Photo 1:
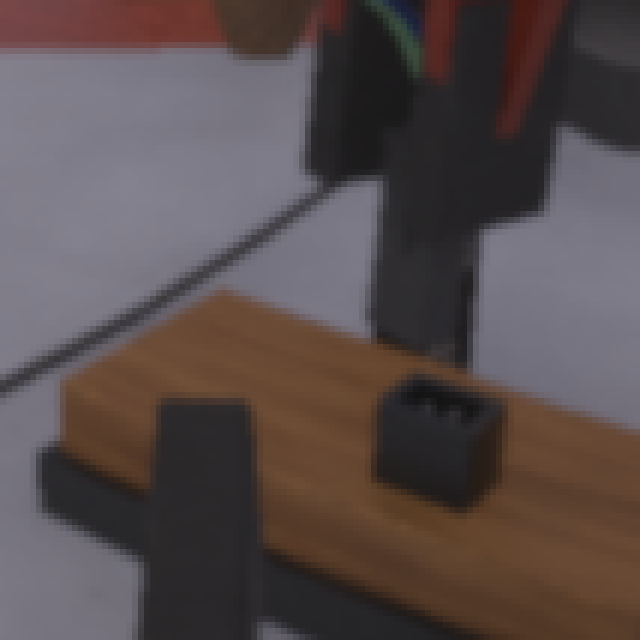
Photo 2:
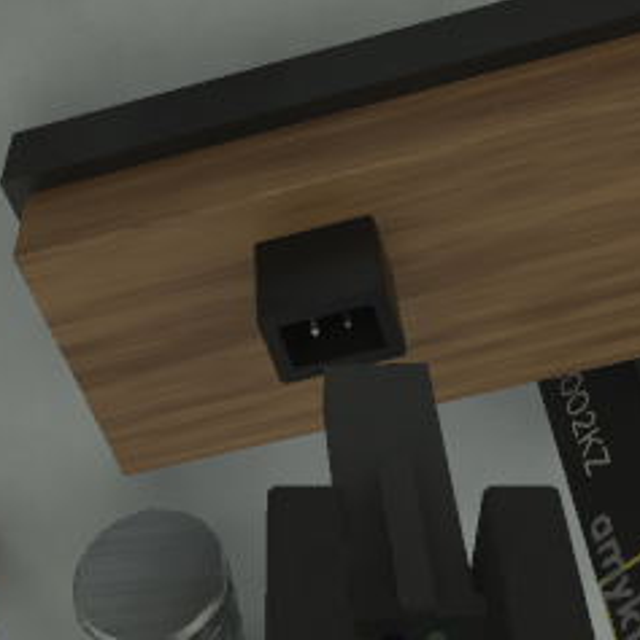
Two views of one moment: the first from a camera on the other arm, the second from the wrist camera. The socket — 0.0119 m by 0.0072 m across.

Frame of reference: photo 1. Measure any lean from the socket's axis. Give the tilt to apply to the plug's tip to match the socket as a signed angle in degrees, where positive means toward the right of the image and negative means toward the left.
+3°

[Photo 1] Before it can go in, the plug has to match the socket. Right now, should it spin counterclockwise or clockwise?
counterclockwise

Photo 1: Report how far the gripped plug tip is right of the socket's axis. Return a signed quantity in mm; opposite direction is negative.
-5.5

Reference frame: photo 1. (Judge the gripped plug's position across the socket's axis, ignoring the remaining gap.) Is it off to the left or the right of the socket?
left

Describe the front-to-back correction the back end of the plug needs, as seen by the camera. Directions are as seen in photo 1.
Leaning toward the camera
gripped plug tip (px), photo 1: [408, 332]
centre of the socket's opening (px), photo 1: [442, 402]
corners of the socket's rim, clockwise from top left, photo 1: [394, 400], [419, 379], [491, 404], [466, 426]
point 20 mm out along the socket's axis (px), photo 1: [452, 280]
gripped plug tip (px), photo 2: [373, 382]
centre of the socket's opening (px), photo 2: [332, 337]
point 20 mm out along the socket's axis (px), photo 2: [347, 471]
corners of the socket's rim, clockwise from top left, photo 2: [277, 327], [372, 304], [387, 346], [293, 369]
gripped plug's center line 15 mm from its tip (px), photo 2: [393, 502]
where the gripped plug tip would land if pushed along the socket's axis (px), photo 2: [363, 310]
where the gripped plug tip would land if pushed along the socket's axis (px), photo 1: [403, 401]

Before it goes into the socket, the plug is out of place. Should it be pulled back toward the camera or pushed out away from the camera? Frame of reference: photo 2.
Pushed out
